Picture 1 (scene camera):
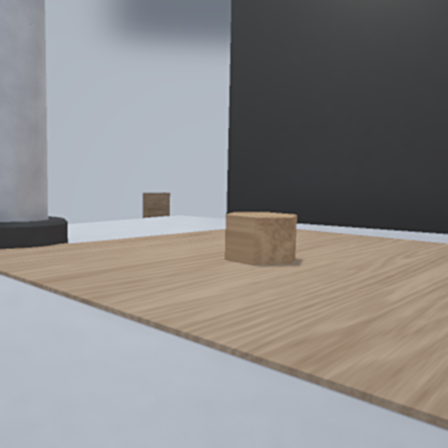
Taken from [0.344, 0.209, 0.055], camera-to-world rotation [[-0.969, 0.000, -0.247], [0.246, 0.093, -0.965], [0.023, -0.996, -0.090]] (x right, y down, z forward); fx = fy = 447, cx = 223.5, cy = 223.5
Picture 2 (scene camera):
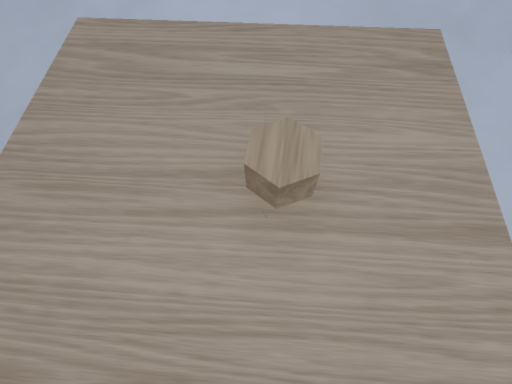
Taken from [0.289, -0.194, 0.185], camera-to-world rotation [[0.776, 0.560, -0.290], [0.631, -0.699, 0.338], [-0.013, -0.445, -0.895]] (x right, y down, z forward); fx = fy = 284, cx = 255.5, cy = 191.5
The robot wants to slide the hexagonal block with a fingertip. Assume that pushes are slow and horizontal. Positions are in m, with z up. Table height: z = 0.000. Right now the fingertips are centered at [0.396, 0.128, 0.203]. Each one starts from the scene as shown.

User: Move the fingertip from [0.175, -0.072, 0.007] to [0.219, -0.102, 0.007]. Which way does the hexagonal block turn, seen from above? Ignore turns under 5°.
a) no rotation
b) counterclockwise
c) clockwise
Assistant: b

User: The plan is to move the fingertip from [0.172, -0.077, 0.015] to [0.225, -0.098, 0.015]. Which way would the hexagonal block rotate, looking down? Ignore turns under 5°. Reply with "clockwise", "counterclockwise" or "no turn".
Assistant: no turn

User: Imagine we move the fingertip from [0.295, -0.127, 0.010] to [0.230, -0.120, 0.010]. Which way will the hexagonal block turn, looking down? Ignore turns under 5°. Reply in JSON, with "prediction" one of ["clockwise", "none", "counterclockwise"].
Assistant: {"prediction": "clockwise"}

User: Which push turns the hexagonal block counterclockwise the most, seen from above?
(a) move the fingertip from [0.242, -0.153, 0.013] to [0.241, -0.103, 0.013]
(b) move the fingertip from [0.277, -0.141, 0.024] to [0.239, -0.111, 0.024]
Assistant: (a)

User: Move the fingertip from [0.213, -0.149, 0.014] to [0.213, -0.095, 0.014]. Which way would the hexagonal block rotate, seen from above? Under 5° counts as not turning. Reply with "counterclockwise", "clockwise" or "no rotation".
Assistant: clockwise

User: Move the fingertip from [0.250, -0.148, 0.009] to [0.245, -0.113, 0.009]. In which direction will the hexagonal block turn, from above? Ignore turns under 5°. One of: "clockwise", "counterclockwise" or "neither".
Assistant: counterclockwise
